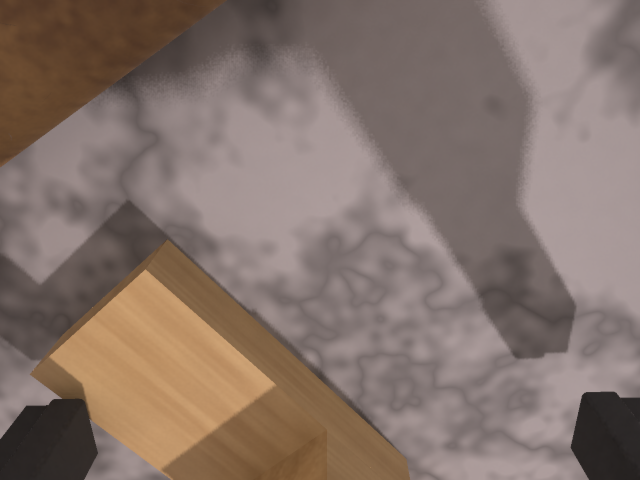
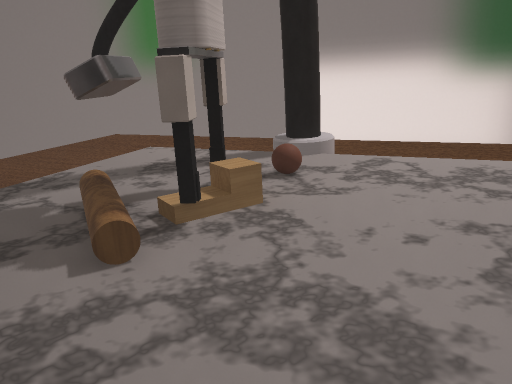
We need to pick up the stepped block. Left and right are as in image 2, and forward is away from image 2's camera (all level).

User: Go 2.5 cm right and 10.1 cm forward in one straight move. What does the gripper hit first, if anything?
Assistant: The stepped block
